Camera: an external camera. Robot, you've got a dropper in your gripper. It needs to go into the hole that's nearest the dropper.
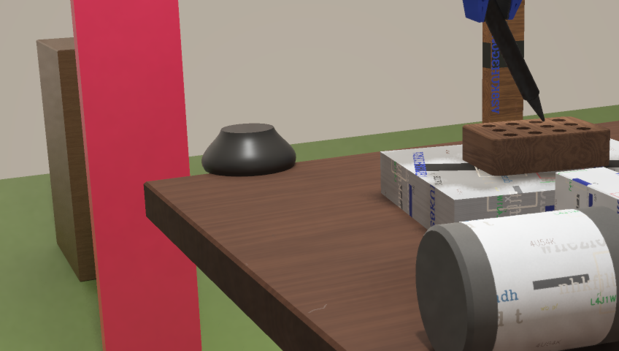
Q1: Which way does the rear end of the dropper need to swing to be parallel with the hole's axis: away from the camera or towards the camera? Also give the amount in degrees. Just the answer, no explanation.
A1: Away, 27°
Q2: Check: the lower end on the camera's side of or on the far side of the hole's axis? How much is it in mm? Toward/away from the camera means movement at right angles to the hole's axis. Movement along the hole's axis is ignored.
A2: Hard to tell from this view: probably between 9.0 mm to the camera's side and 5.0 mm to the far side. A closer look or another angle would help.
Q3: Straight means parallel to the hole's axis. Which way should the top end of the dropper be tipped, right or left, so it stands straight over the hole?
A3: It should be tipped right.
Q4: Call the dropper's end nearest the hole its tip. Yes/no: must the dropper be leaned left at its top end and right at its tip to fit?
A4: no
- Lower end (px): (543, 120)
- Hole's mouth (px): (535, 132)
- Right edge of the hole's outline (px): (542, 132)
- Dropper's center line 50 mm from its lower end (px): (513, 57)
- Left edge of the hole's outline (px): (527, 132)
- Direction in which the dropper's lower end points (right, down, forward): [0.48, 0.71, 0.51]
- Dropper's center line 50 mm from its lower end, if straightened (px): (545, 39)
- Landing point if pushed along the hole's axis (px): (543, 133)
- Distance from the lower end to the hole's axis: 5.7 mm
